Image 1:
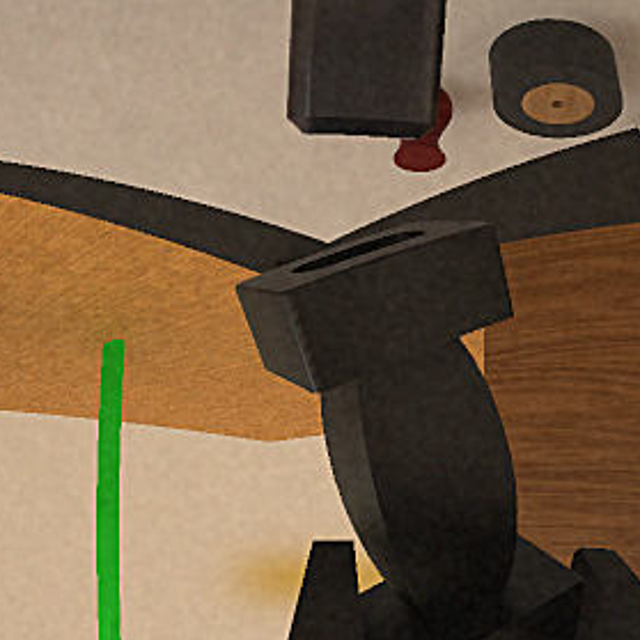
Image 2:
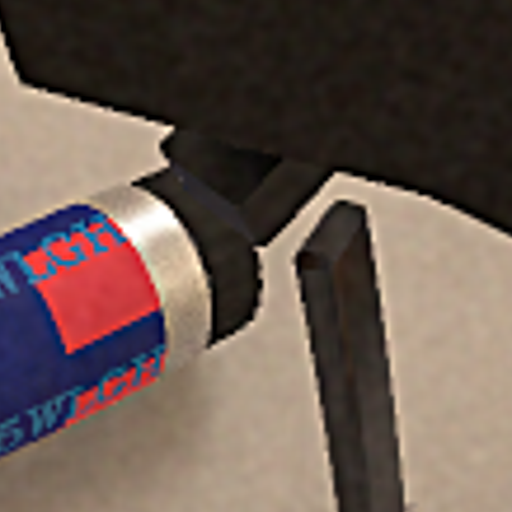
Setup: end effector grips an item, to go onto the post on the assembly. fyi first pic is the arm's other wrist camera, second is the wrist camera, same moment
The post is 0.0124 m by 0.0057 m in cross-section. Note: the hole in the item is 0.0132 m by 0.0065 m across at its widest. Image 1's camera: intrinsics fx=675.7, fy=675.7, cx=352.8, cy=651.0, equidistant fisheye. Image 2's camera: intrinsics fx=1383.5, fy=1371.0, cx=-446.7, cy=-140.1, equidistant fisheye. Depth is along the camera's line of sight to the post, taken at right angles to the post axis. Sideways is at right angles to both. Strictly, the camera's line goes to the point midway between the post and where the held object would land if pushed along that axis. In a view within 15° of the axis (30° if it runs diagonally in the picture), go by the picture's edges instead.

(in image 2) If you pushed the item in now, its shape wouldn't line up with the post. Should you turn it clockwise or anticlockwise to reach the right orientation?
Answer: Turn it anticlockwise.

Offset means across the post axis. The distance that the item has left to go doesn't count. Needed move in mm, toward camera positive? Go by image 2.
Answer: 1.4 mm

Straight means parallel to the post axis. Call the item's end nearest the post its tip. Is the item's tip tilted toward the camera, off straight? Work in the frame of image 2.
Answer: No.

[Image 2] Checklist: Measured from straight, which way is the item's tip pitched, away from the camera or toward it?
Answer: The tip is pitched 16° away from the camera.

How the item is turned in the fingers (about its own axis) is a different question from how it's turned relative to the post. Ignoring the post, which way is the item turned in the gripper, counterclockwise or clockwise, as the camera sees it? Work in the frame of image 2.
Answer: It's turned clockwise in the gripper.

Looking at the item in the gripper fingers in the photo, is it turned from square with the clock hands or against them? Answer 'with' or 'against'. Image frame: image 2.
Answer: with

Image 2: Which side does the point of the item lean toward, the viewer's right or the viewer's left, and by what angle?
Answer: The viewer's right, 10°

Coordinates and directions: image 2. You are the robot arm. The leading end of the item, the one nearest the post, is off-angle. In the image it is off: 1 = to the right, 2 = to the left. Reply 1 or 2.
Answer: 1

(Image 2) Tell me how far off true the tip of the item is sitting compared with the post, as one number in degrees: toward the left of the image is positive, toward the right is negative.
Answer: -10°

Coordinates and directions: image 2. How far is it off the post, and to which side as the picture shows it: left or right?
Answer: 3.2 mm to the left
